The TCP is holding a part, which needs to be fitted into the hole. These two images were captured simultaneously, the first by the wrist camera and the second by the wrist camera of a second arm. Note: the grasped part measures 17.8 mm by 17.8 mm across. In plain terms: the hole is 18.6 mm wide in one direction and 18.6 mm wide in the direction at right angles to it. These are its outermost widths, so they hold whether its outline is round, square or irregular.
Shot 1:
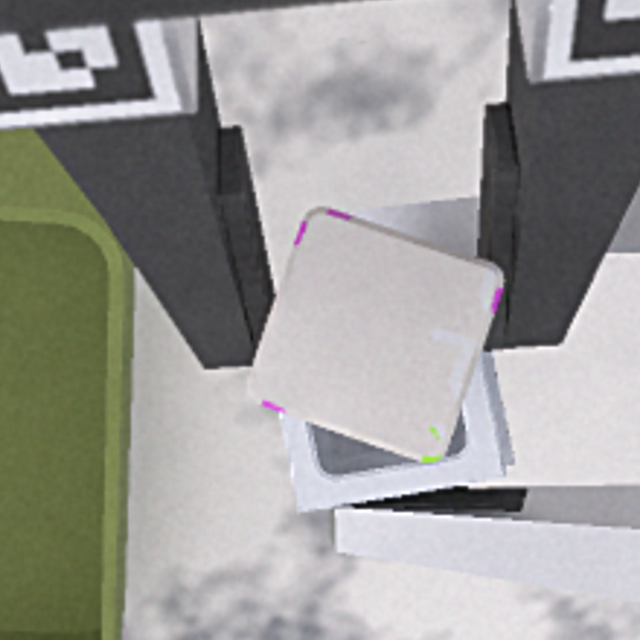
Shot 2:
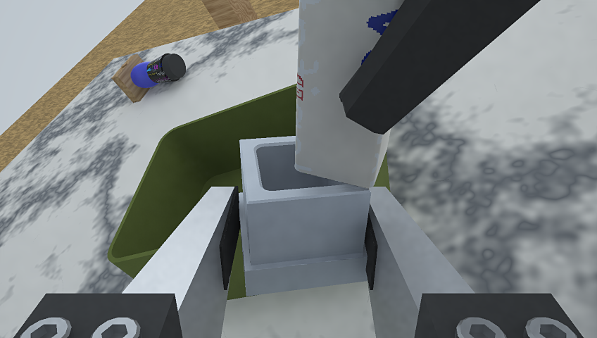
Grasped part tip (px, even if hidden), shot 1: [373, 312]
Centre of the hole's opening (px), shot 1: [380, 391]
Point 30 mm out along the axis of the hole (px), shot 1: [363, 422]
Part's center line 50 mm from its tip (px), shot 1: [374, 333]
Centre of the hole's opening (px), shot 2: [299, 162]
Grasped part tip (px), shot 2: [342, 159]
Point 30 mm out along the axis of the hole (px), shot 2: [302, 29]
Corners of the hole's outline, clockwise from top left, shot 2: [255, 145], [329, 139], [349, 182], [263, 190]
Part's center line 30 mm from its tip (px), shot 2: [356, 28]
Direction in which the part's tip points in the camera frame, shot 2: [-0.03, 0.80, 0.60]
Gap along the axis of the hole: 0.8 mm
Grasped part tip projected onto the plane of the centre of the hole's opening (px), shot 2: [342, 162]
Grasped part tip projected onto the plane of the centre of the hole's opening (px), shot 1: [374, 312]
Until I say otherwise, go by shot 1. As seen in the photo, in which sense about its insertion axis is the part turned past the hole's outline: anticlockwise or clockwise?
clockwise
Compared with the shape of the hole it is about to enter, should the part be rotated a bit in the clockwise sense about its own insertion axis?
No
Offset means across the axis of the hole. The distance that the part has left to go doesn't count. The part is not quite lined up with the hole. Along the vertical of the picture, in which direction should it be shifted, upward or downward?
Downward
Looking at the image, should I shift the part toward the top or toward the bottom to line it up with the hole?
Shift it toward the bottom of the image.
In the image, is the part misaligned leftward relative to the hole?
Yes
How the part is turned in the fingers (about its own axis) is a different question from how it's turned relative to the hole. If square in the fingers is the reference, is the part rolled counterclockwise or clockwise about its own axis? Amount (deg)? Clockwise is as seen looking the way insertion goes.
Clockwise, 23°
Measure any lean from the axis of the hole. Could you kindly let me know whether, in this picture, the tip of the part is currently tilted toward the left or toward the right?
The tip is tilted toward the left.
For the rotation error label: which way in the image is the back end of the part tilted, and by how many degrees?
Right, 4°
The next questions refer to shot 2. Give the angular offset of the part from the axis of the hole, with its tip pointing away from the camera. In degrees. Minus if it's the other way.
4
